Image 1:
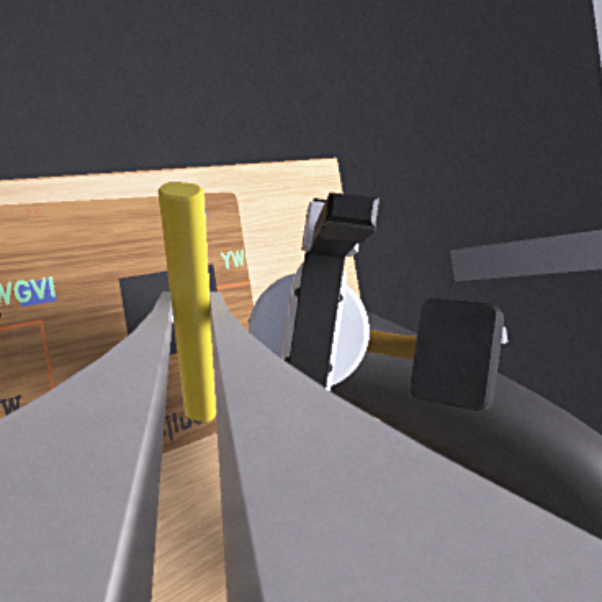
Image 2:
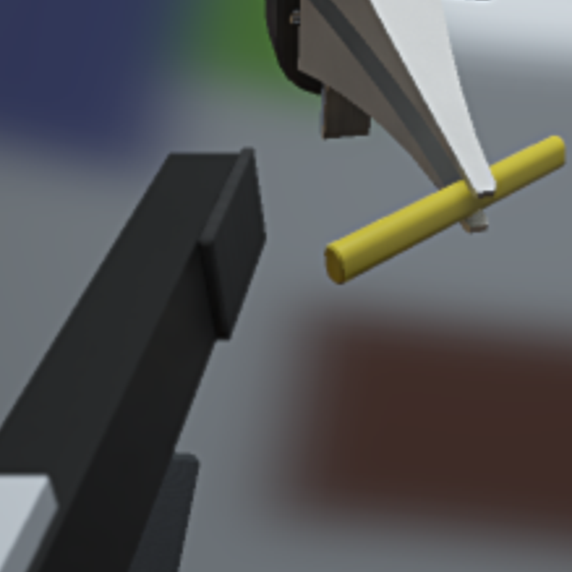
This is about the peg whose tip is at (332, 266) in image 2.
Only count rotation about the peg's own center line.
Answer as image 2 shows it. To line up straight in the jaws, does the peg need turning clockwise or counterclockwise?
Clockwise
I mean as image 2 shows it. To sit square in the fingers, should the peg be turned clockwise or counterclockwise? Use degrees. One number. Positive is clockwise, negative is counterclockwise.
+18
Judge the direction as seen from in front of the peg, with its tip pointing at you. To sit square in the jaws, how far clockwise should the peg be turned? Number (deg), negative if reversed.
+18
